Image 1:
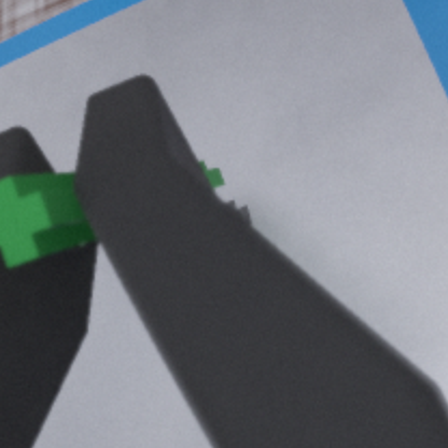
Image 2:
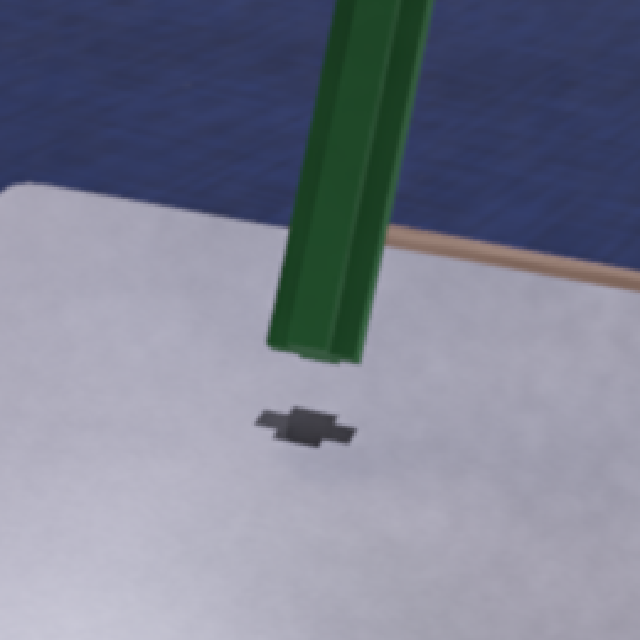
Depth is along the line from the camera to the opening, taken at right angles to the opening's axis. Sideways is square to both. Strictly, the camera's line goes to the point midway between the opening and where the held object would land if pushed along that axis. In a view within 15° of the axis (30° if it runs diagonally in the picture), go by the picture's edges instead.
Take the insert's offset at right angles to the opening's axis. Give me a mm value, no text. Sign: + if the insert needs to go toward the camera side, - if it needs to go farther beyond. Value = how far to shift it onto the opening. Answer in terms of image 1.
4.4

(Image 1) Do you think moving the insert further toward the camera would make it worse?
No

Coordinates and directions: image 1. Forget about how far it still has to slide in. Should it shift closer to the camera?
Yes

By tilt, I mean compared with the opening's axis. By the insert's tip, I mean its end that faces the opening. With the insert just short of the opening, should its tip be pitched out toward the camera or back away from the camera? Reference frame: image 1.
Out toward the camera
